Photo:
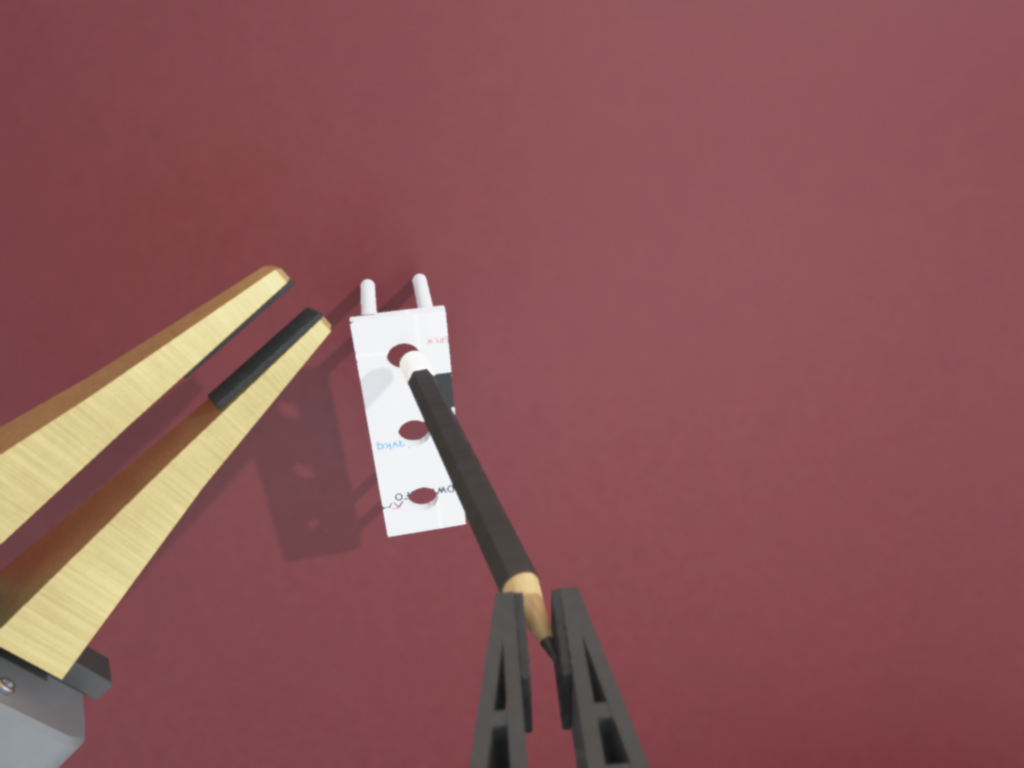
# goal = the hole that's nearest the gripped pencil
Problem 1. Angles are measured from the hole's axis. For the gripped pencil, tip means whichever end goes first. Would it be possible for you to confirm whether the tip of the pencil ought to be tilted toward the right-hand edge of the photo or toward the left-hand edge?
It ought to be tilted toward the right-hand edge.
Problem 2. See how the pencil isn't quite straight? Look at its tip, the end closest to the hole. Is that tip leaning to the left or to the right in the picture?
Left
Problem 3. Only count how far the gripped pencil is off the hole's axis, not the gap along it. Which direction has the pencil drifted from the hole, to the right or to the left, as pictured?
It has drifted to the right.
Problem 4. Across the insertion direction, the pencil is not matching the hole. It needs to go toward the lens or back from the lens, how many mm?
Back from the lens, 3 mm.
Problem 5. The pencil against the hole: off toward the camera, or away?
toward the camera
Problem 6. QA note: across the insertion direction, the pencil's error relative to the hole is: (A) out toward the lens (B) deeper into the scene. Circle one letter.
A
